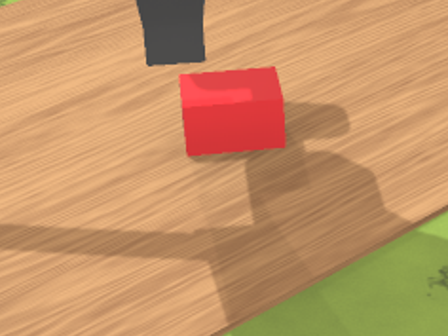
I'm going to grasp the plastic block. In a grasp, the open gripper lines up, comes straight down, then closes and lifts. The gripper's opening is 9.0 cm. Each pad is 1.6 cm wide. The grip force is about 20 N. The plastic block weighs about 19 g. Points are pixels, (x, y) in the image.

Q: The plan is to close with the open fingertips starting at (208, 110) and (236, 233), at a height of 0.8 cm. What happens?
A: A finger hits the plastic block on the way in.
